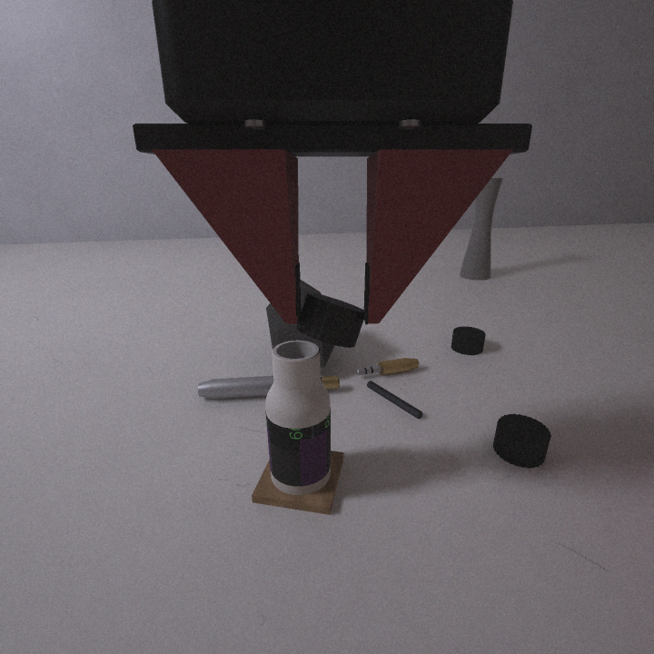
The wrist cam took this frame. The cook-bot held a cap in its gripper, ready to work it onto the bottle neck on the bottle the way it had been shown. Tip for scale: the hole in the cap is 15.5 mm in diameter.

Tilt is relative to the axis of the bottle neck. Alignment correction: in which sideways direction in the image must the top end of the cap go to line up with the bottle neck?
Left
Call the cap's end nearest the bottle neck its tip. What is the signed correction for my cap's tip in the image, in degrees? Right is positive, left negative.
19°
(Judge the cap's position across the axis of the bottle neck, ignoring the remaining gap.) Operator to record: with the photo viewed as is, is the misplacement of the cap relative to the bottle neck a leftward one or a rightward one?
Rightward
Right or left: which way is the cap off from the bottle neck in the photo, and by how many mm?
Right, 9.3 mm
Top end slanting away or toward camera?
away
